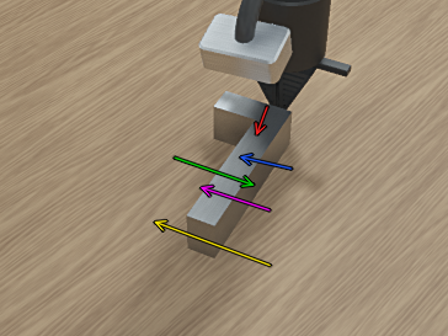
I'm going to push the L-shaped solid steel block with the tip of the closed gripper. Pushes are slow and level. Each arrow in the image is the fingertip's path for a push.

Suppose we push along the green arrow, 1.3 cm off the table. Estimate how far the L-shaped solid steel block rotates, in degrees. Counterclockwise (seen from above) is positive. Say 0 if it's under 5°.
12
